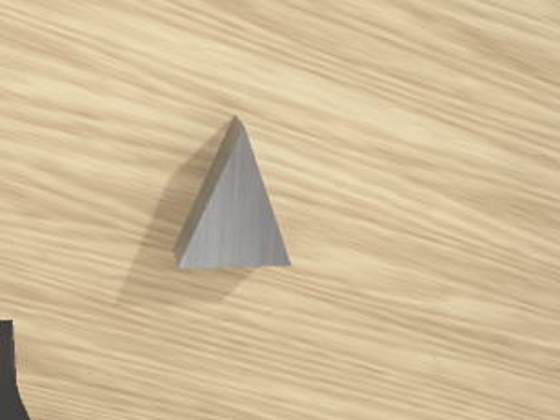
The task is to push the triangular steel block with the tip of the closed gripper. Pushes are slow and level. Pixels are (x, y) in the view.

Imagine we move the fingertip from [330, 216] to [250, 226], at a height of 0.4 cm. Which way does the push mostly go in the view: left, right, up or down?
left

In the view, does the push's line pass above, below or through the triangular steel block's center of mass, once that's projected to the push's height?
Below it

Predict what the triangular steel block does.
It slides, and turns clockwise by about 25° (seen from above).
